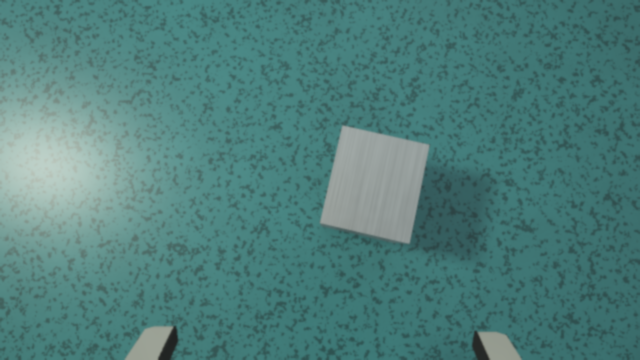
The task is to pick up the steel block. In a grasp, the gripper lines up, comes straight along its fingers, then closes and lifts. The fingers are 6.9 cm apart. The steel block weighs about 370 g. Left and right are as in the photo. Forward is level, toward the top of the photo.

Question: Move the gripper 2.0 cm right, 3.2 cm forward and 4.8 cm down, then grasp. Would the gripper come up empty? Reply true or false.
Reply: true

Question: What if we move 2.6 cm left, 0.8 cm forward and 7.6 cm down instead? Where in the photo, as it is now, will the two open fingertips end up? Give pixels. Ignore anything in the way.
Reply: (177, 272) and (346, 275)
